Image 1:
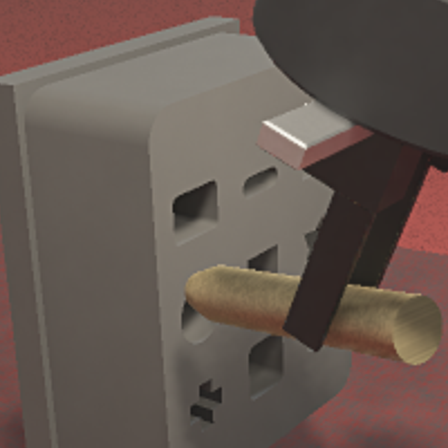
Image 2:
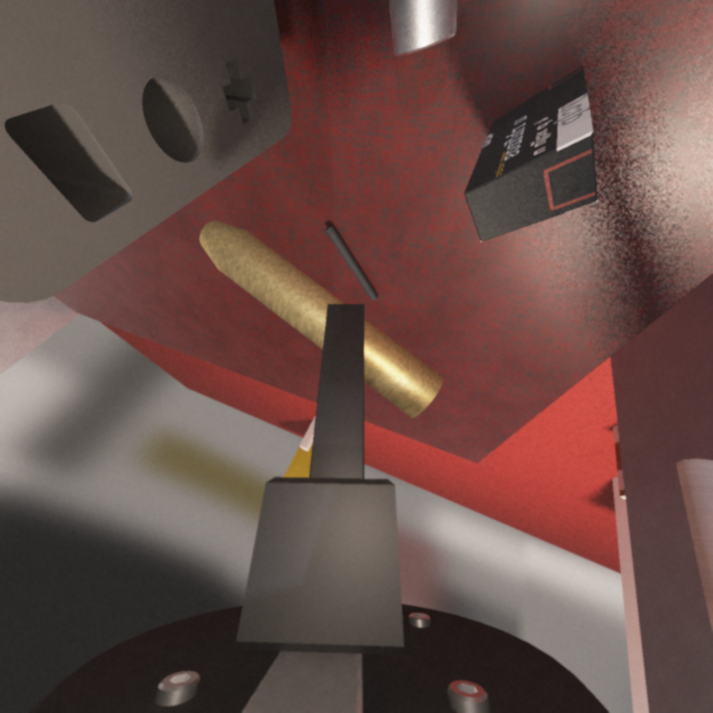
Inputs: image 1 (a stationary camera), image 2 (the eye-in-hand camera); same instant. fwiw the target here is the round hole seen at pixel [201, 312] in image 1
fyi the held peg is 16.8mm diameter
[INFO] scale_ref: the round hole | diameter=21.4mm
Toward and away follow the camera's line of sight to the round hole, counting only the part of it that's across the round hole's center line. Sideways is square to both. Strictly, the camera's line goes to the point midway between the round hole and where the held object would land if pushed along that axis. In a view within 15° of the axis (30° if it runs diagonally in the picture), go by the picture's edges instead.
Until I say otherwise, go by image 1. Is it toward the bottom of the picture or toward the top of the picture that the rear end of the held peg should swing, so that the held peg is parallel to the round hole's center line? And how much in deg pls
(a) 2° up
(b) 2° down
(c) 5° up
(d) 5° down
b
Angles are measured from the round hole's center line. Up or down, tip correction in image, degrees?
Up 2°
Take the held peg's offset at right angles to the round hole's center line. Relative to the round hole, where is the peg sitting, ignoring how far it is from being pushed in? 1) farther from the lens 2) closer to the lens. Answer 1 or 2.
2
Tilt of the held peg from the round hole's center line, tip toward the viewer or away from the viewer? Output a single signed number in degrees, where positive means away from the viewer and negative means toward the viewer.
19
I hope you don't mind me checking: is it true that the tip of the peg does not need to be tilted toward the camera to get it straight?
No
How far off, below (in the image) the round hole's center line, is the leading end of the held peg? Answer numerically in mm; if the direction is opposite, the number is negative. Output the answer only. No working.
-6
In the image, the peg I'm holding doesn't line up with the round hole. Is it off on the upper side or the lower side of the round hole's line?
upper
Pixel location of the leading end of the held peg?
[199, 290]
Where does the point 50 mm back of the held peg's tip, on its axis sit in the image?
[305, 309]
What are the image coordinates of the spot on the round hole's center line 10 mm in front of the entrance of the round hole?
[225, 318]
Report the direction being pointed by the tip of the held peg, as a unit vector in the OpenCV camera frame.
[-0.59, -0.08, 0.80]
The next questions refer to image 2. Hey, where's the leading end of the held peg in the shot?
[213, 235]
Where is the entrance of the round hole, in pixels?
[176, 123]
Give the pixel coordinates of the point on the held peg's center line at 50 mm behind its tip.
[325, 320]
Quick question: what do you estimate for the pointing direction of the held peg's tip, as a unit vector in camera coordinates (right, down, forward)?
[-0.79, -0.60, 0.08]
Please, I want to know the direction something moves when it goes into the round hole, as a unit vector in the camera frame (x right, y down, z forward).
[-0.92, -0.32, 0.22]
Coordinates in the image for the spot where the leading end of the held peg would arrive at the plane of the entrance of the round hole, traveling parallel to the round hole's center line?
[172, 224]
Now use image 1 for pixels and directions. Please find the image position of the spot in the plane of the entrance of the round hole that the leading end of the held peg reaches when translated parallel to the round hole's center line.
[152, 278]
